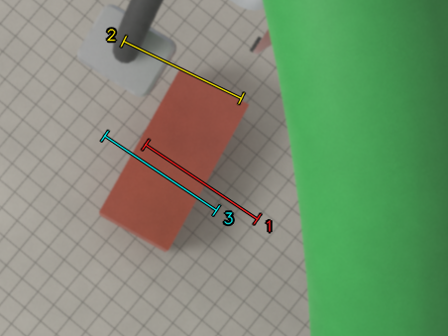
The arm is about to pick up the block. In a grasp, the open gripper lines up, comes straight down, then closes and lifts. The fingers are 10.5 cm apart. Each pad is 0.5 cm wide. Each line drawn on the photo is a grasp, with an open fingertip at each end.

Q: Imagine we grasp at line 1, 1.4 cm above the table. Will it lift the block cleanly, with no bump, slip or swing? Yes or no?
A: No
